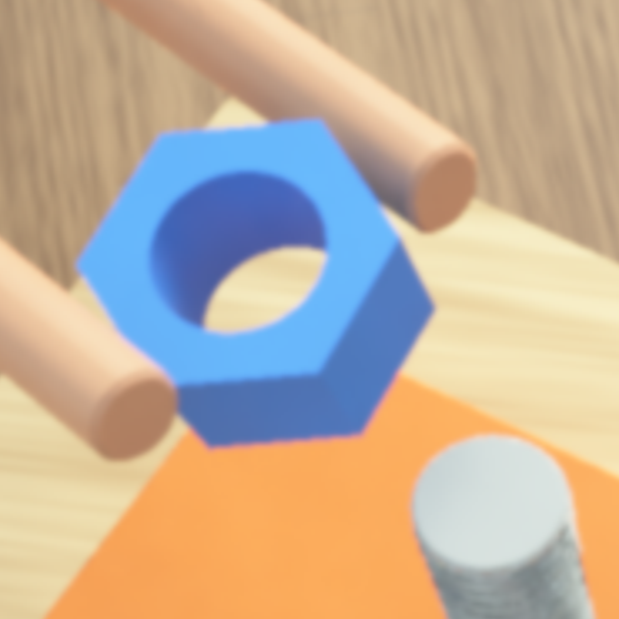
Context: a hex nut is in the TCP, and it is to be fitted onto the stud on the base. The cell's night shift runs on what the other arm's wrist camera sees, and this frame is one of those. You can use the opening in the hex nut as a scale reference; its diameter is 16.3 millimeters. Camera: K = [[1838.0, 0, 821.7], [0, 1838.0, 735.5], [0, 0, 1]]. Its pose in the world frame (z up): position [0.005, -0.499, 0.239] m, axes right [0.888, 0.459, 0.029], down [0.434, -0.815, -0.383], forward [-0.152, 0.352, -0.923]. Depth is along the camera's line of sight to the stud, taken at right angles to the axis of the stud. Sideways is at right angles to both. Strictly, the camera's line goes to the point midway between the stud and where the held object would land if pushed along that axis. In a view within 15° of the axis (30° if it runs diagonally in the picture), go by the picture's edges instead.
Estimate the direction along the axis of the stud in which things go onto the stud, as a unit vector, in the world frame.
[0.00, 0.00, -1.00]
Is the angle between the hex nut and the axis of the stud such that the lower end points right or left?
right
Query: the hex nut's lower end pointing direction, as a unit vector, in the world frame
[0.01, 0.14, -0.99]
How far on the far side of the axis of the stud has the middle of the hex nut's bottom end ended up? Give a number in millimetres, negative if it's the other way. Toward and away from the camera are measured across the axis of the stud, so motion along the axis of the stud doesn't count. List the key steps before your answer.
Lower end at (287, 323), stud at (489, 500)
Gap along the axis ≈ 6.7 mm
Pushed straight on, it lands at (303, 362)
Its miss has a component of 186.6 px farther from the camera
Scale that way ≈ 8.63 px/mm
Offset = 186.6 / 8.63 = 21.6 mm
So: 21.6
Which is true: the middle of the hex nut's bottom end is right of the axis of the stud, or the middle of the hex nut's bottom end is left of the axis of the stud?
left
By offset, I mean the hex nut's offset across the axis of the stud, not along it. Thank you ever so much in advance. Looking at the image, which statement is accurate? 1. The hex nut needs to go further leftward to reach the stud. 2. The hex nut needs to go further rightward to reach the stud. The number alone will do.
2
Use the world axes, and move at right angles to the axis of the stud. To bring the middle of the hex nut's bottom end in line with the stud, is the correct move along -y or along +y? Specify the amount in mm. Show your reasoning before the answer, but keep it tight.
Move right ≈ 12.7 mm, along [0.66, 0.75, 0.00]
Move farther from the camera ≈ -21.6 mm, along [-0.75, 0.66, 0.00]
y: 12.7 × 0.75 + -21.6 × 0.66 = -4.7 mm
So: -y, 4.7 mm
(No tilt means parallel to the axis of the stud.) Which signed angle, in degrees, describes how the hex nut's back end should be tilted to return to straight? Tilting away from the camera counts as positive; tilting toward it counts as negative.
+5°
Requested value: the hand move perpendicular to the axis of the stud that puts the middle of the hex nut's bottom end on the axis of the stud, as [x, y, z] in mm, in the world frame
[24.6, -4.8, 0.0]
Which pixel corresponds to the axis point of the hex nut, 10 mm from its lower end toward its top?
(251, 270)
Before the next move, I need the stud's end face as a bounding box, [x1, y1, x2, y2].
[414, 437, 562, 566]
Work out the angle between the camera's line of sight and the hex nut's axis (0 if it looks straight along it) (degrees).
34°
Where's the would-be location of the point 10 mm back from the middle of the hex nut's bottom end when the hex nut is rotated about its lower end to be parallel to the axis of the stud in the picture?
(261, 259)
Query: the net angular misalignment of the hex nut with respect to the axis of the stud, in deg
8°
